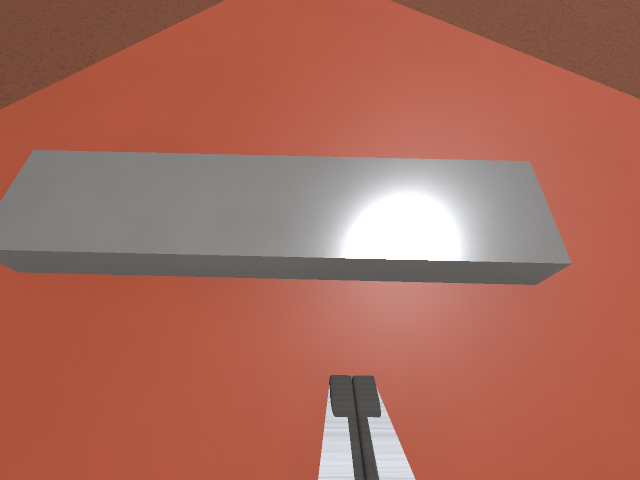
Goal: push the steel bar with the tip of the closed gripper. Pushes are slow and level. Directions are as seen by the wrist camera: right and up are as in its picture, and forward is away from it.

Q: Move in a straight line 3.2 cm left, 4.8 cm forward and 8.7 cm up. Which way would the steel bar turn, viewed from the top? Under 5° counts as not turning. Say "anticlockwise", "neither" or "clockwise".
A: anticlockwise
